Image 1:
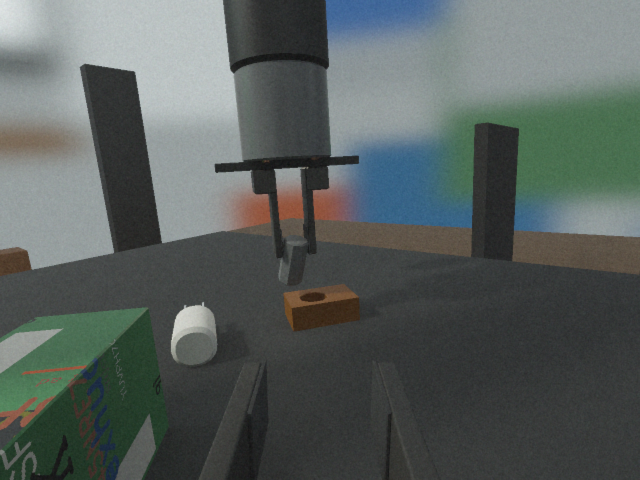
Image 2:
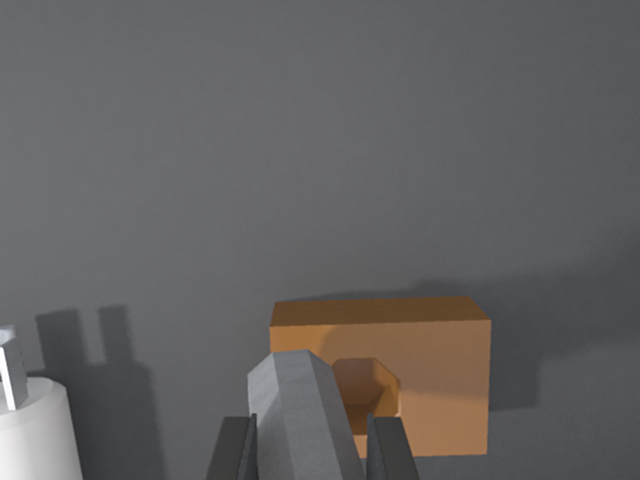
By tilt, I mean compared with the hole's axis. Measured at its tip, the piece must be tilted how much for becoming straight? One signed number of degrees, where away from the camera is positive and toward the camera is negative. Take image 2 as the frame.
+16.5°
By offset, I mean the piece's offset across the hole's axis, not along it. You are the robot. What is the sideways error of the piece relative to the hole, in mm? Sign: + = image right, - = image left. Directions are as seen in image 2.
-15.3 mm
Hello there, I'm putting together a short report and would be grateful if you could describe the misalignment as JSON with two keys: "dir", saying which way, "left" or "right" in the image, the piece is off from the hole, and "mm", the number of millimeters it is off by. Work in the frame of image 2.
{"dir": "left", "mm": 15.3}
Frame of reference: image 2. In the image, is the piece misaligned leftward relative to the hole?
Yes
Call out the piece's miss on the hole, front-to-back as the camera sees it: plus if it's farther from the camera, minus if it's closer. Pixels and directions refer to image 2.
-11.8 mm
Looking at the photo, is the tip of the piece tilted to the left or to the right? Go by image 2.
To the left.
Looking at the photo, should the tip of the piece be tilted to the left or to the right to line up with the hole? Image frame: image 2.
To the right.
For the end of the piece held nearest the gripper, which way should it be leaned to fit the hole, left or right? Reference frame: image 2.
left
